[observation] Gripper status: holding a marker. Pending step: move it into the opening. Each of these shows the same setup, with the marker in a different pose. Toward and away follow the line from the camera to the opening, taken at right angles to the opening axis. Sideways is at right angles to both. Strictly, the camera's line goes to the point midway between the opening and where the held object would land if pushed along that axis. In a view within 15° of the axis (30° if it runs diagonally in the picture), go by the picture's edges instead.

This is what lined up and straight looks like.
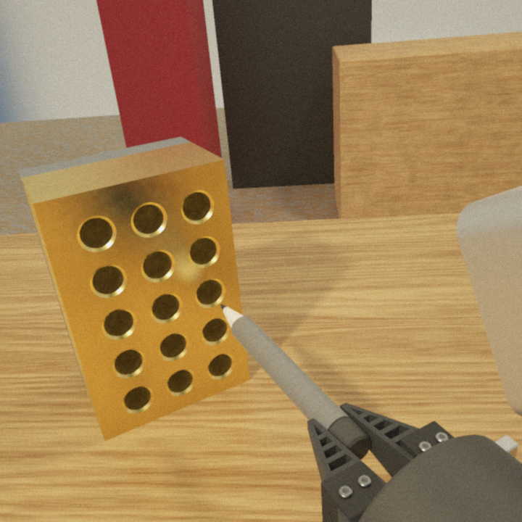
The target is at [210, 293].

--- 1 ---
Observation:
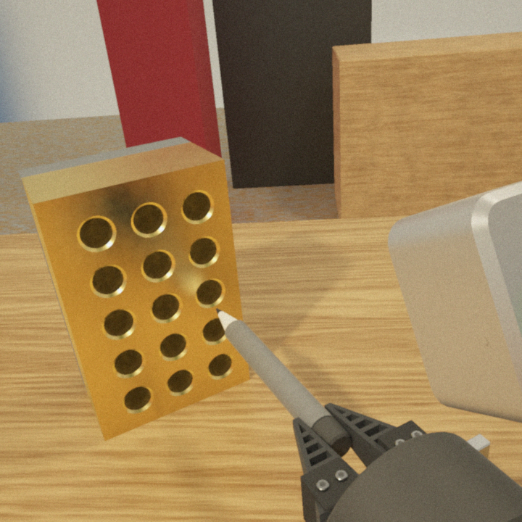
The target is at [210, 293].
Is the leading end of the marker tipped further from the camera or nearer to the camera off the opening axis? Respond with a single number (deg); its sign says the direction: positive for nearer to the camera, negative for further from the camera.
-1.1
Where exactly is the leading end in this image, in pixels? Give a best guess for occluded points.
[216, 309]
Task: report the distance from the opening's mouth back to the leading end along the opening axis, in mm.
6 mm

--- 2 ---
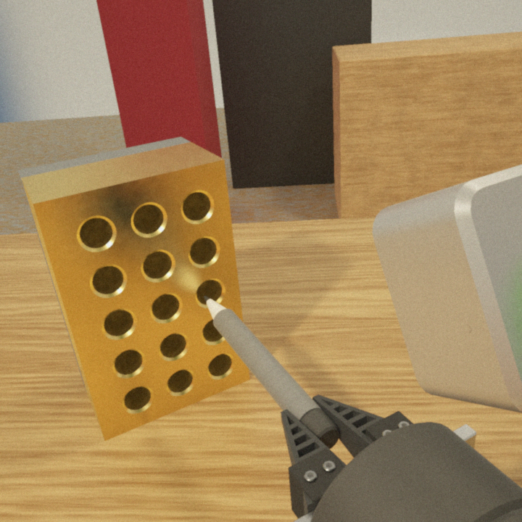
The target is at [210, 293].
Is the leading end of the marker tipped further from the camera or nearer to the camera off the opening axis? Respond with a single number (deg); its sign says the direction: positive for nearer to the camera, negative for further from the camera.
1.8
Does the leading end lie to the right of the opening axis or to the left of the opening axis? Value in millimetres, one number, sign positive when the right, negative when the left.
-4
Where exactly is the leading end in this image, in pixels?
[205, 296]
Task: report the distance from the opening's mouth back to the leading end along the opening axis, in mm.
1 mm

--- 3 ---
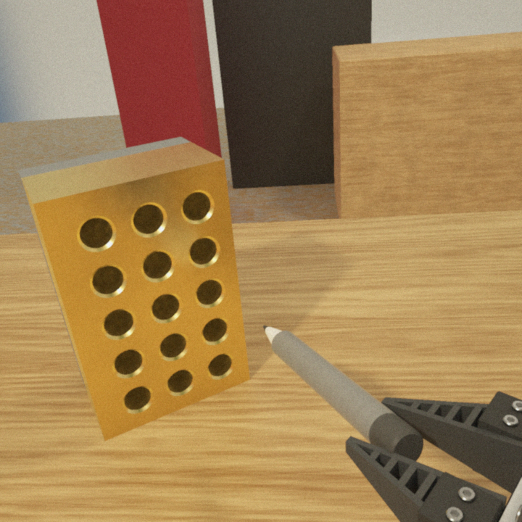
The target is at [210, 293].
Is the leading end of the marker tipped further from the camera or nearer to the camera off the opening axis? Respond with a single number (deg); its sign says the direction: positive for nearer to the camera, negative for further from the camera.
-14.0
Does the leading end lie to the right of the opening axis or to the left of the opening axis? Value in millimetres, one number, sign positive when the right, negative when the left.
9
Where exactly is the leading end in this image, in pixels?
[264, 326]
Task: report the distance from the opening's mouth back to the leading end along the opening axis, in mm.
47 mm

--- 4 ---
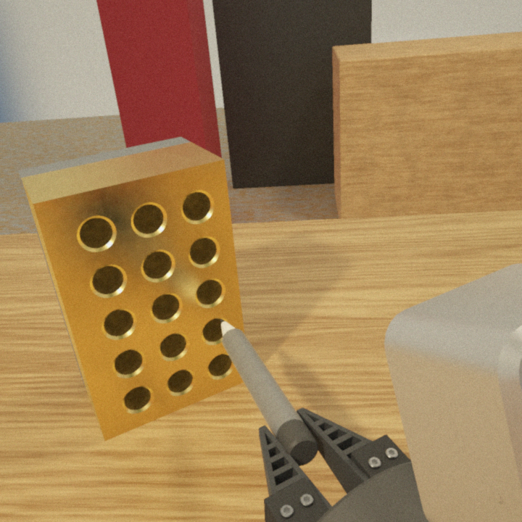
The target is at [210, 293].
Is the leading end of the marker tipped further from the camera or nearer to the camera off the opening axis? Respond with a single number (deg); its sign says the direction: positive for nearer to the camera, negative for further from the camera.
-10.9
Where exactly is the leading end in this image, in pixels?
[221, 320]
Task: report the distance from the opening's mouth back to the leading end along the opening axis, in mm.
9 mm

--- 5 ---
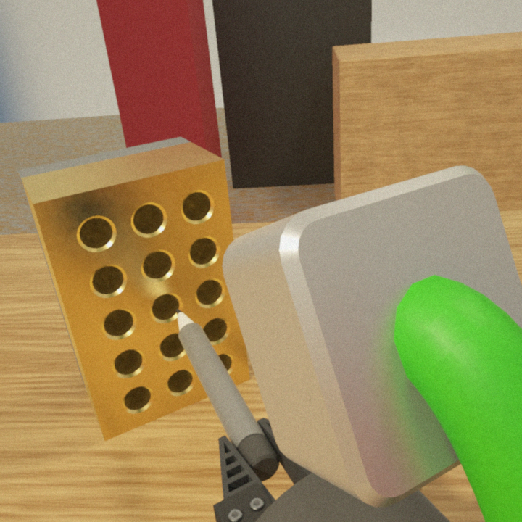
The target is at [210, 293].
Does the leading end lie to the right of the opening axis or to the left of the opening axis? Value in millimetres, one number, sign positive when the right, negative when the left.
-21
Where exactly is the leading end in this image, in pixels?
[177, 309]
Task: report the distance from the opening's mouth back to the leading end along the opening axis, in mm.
5 mm

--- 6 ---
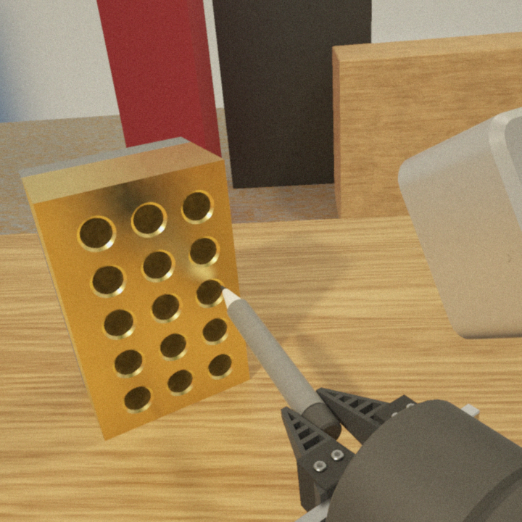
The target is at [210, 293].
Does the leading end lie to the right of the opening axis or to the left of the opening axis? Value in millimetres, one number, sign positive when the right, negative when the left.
8
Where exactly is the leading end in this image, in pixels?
[221, 286]
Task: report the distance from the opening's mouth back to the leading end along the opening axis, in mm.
2 mm

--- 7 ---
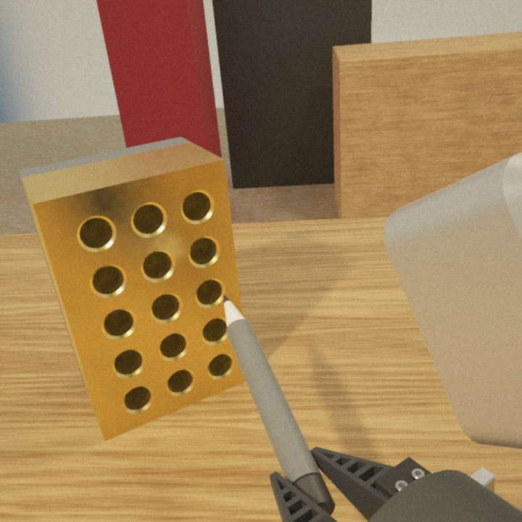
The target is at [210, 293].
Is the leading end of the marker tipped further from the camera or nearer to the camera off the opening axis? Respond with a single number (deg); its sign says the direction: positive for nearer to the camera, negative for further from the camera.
3.8
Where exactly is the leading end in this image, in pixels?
[224, 295]
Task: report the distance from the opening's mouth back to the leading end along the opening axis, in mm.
30 mm
